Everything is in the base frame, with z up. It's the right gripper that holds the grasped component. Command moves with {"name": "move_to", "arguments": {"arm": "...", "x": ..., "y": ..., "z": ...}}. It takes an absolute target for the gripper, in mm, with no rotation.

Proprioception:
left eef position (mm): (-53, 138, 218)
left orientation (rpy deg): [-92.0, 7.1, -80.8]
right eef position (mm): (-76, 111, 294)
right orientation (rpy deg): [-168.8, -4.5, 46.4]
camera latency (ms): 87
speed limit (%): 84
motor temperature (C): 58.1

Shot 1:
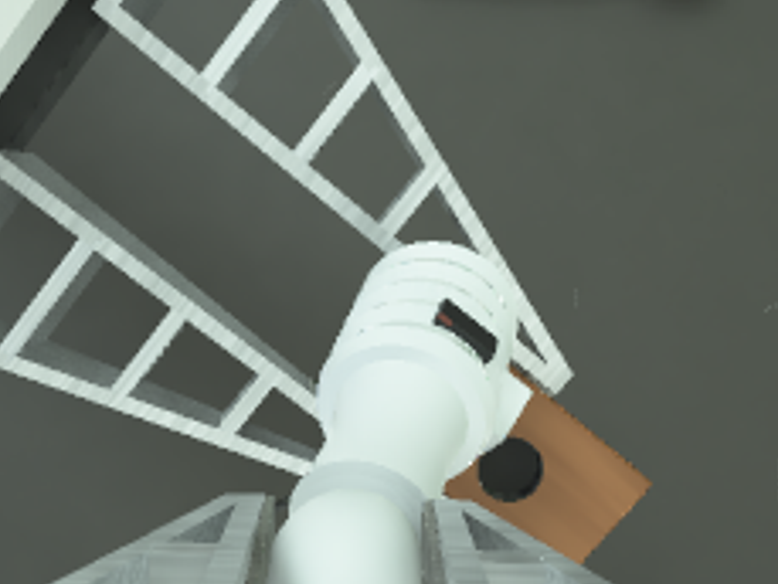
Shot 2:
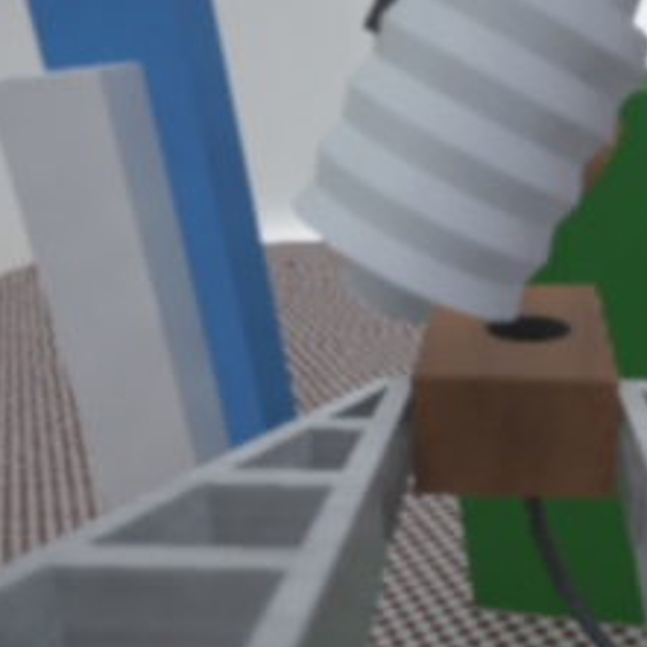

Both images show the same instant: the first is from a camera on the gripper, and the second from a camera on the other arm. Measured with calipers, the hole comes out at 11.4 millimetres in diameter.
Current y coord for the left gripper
138 mm
